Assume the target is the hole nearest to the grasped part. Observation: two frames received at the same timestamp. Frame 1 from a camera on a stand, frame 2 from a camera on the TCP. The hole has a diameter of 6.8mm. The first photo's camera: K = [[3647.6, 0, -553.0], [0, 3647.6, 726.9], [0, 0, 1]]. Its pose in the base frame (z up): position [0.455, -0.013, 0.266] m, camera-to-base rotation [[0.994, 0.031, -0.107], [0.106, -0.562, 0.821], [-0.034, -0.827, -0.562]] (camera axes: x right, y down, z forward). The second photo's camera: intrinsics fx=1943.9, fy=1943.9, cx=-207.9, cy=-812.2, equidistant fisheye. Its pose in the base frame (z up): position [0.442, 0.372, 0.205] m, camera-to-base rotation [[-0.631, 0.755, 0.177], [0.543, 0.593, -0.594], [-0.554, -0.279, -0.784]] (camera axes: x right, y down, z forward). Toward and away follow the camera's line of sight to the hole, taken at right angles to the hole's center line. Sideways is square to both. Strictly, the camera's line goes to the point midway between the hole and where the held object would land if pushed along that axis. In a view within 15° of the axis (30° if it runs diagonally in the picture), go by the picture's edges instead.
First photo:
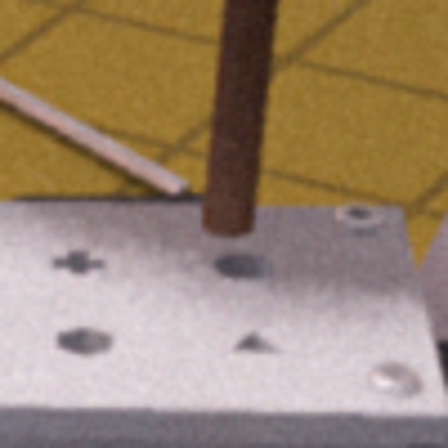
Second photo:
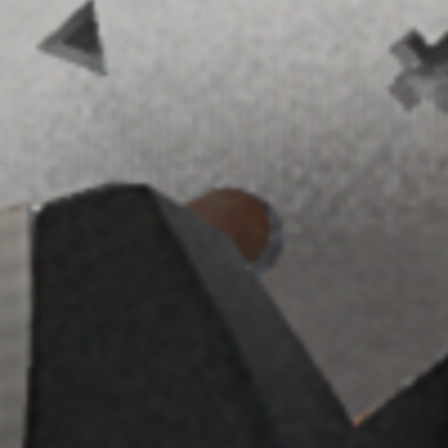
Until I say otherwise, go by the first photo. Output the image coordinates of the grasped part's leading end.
[227, 225]
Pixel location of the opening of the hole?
[242, 266]
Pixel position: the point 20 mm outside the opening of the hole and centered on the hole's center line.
[259, 101]
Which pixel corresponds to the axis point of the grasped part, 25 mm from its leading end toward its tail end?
[249, 15]
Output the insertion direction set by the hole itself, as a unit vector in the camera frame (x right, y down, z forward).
[0.03, 0.83, 0.56]
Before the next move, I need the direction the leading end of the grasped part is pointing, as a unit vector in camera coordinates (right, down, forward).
[0.02, 0.83, 0.56]
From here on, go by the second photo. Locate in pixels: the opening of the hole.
[237, 237]
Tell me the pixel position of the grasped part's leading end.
[228, 228]
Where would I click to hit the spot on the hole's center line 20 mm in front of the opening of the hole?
[117, 299]
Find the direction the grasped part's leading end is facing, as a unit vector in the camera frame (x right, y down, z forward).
[0.56, 0.27, 0.79]
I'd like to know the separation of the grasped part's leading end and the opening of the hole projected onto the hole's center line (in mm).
5.2 mm
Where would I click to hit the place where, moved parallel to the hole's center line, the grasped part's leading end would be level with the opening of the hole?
[256, 213]
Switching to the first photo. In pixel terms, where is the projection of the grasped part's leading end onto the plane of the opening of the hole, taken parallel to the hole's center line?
[223, 267]
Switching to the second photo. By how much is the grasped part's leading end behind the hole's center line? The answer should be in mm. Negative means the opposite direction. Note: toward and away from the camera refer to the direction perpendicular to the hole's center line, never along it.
-2.0
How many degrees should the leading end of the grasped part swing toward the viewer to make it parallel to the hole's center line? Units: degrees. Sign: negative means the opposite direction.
-1
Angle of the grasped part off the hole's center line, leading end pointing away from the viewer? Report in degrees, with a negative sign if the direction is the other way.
-1
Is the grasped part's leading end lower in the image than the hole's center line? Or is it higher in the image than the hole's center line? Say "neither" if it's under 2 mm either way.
neither
